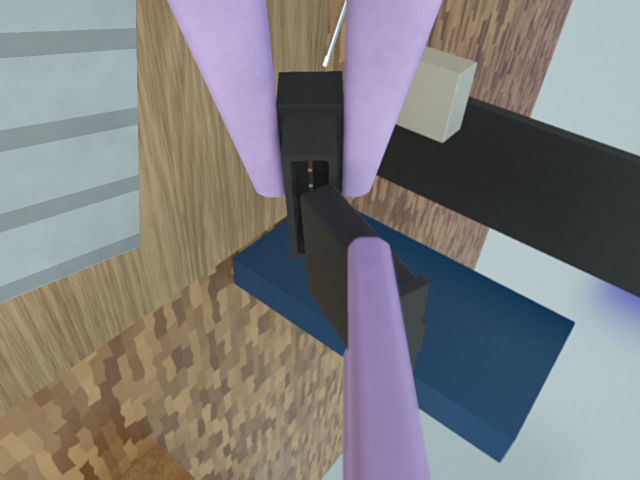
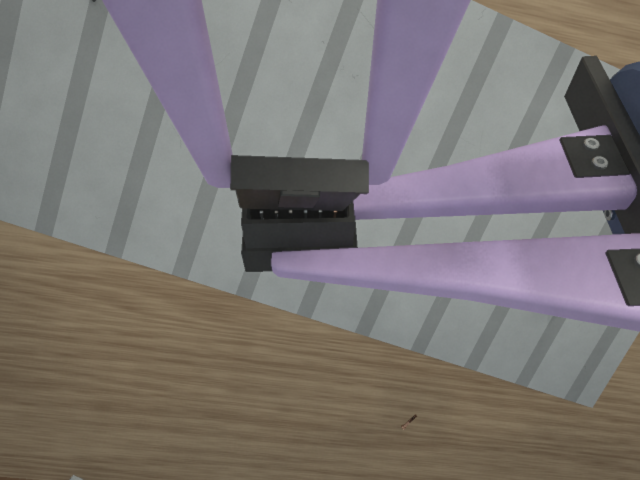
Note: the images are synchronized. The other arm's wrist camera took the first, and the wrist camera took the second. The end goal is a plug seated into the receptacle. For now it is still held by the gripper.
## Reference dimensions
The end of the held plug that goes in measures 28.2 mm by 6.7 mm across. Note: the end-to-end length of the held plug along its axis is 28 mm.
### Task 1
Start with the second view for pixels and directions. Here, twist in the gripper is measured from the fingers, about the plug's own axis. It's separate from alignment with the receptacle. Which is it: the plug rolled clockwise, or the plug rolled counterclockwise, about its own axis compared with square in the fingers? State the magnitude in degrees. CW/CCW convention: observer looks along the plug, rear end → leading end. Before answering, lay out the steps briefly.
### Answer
Across its leading end, its midline runs from [239, 196] to [343, 199]
Square in the fingers, that would run from [239, 197] to [343, 197]
So it's rolled about 2° clockwise
Final answer: 2 degrees clockwise
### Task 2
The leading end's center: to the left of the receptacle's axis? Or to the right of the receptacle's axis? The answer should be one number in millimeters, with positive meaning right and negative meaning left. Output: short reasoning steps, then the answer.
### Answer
Leading end at [292, 197], receptacle at [298, 208]
Gap along the axis ≈ 6.8 mm
Pushed straight in, it lands at [293, 212]
Its miss has a component of 5.0 px left
Scale that way ≈ 3.55 px/mm
Offset = 5.0 / 3.55 = 1.4 mm
Final answer: -1.4
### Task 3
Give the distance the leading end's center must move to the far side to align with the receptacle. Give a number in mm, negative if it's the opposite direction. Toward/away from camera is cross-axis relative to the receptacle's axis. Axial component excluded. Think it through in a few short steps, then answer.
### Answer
The second view: leading end at [292, 197], receptacle at [298, 208]
The first view: leading end at [319, 242], receptacle at [311, 212]
Let g be the gap along the axis, d the offset away from the second view's camera, and s the offset to the right in the second view
s ≈ -1.4 mm
In the second view it looks 2.9 mm out along the axis: 0.61 g + 0.79 d + 0.01 s = 2.9
In the first view it looks 1.6 mm across the axis (right is positive): -1.0 d - 0.09 s = 1.6
Solving: g = 6.7 mm, d = -1.5 mm
Final answer: 1.5
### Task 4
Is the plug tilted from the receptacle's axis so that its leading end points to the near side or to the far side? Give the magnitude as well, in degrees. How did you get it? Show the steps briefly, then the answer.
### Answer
Leading end at [292, 197]
20 mm back along its center line: [297, 182]
If it were straight, that would be at [288, 144]
The difference has a component of 30.7 px to the near side
At about 3.17 px/mm, that's 30.7 / 3.17 = 9.7 mm
Its rear end leans asin(9.7 / 20) = 29° that way, so its leading end points to the far side
Final answer: 29 degrees to the far side
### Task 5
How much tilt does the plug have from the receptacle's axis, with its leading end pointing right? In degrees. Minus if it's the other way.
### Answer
-5
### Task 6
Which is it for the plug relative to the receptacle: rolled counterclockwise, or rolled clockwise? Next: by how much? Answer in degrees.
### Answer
0 degrees
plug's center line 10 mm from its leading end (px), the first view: [344, 275]
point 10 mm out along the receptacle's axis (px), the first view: [310, 251]
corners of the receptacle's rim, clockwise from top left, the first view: [289, 160], [329, 160], [329, 253], [297, 253]
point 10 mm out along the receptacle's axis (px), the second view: [296, 185]
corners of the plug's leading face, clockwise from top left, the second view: [239, 183], [343, 187], [343, 211], [239, 208]
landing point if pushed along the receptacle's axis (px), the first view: [319, 216]
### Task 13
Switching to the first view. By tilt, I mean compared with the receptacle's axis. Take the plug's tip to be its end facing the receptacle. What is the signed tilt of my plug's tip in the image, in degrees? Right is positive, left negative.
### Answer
-28°
